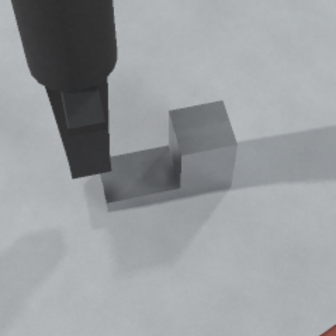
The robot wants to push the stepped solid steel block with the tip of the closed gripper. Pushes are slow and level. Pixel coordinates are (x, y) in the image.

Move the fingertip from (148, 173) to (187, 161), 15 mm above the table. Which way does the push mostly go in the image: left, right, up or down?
right

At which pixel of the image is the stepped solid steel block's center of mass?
(185, 157)

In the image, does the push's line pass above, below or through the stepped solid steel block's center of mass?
Through it

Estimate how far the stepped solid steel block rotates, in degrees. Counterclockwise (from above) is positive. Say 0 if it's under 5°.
0
